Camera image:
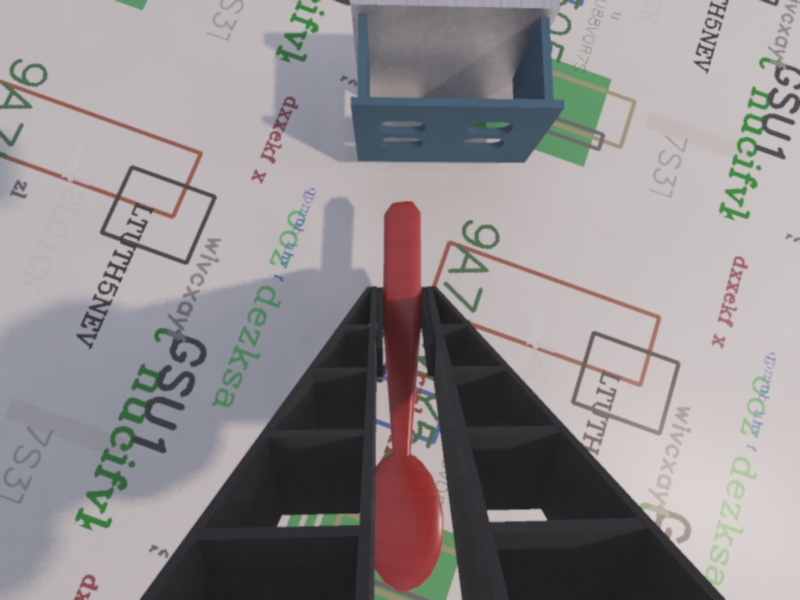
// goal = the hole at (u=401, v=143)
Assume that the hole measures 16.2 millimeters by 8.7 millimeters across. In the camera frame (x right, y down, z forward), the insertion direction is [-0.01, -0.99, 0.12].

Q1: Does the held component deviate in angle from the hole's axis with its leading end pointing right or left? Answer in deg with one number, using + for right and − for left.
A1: 1

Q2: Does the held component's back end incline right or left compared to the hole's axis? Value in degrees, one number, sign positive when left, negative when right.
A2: 1

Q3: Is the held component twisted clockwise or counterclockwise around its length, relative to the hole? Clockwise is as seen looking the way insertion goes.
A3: Counterclockwise

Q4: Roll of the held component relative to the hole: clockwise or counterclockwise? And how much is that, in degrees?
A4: 21 deg counterclockwise

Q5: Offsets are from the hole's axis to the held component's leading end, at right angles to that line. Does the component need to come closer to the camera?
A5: No.

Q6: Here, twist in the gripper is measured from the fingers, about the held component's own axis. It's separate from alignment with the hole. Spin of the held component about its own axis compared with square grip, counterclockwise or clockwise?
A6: Counterclockwise

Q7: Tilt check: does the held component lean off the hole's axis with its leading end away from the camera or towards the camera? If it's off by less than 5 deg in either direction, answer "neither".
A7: neither

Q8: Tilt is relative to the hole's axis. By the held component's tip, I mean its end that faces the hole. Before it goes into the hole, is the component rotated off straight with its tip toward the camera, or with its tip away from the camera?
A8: It's rotated with its tip away from the camera.

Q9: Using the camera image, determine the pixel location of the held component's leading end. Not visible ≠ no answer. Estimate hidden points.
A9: [402, 203]

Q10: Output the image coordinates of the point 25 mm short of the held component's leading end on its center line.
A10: [402, 271]

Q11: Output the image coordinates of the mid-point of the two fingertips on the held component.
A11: [401, 301]

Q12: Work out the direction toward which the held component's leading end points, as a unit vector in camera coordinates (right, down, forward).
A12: [0.00, -0.99, 0.16]

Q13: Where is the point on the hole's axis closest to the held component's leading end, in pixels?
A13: [401, 208]

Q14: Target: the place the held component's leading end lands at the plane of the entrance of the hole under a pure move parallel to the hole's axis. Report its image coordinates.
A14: [401, 136]

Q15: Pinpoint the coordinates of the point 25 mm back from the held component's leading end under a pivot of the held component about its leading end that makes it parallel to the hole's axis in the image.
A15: [402, 272]
